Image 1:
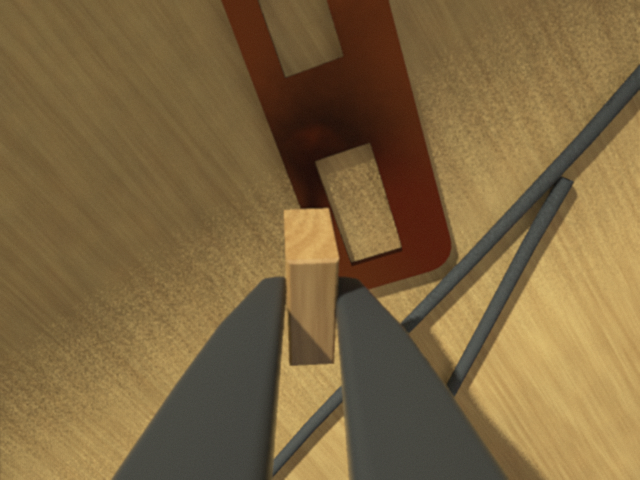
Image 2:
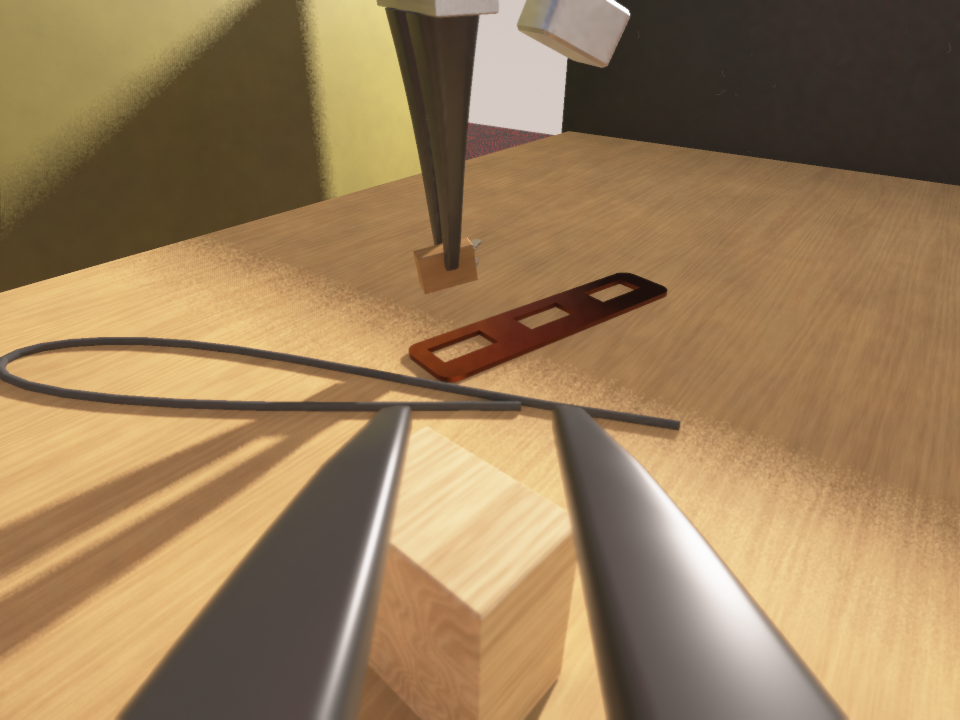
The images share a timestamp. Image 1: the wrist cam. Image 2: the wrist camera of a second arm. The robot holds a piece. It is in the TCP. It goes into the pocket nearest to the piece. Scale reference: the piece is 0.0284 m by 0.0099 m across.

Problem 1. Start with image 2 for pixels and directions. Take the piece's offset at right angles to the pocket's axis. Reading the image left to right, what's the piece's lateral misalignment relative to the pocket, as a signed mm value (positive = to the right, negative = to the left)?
-7.0 mm

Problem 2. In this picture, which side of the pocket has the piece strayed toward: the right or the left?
It has strayed toward the left.

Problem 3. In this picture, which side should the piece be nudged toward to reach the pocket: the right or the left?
It should be nudged toward the right.

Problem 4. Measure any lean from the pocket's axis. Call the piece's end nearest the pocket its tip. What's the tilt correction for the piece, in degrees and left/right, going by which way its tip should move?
7° left

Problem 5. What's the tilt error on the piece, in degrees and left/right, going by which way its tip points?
7° right

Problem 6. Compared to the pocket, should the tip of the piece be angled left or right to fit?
Left.

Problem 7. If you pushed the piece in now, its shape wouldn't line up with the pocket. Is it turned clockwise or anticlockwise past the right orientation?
It's turned clockwise past it.

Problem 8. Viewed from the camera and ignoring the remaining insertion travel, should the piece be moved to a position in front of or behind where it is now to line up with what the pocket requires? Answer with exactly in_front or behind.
in_front

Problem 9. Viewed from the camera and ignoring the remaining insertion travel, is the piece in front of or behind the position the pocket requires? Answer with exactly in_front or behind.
behind

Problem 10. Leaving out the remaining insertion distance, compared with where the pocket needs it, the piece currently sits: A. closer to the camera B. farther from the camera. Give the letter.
B

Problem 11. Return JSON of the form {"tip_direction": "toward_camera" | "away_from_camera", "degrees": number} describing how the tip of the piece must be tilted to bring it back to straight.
{"tip_direction": "toward_camera", "degrees": 8}
